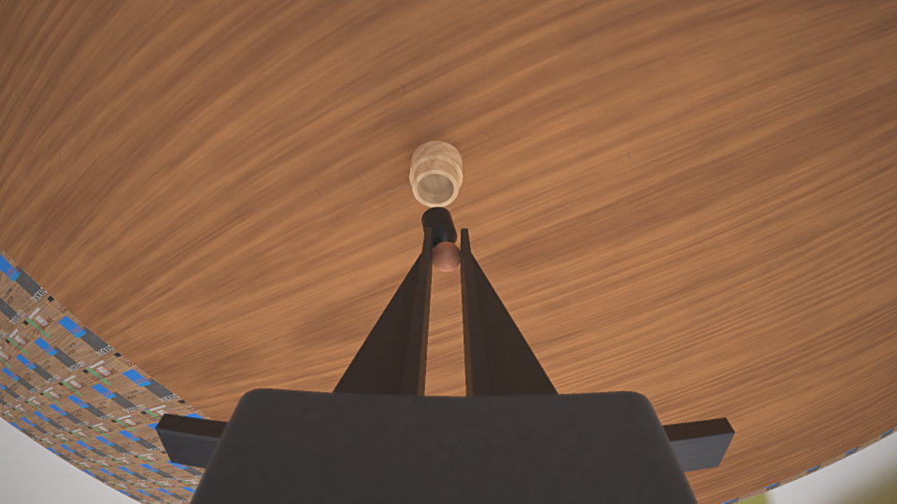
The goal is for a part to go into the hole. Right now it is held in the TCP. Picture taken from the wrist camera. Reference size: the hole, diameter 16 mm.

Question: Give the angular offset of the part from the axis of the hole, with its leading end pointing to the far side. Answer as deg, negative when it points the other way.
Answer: +1
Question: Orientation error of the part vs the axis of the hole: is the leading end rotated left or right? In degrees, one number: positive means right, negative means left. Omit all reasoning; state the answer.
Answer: -11
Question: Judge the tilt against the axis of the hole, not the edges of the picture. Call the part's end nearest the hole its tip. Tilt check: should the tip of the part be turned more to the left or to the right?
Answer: right
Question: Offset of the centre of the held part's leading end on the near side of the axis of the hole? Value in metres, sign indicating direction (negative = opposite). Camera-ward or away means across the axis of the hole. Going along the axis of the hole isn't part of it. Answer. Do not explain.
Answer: -0.0067
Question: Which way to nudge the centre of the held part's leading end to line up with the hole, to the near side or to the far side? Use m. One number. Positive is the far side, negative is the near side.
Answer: -0.0067
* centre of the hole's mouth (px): [435, 189]
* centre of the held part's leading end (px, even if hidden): [436, 218]
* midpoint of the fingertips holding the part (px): [446, 243]
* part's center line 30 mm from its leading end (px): [448, 265]
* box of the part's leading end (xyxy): [422, 206, 449, 229]
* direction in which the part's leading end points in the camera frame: [-0.18, -0.65, 0.74]
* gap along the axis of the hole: 0.0121 m
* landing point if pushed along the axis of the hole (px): [436, 201]
